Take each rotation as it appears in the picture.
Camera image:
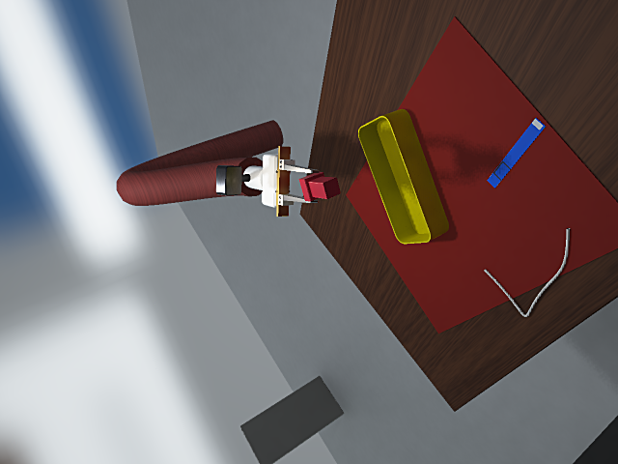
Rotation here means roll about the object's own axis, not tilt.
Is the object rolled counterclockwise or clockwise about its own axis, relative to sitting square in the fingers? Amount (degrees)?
counterclockwise, 19°
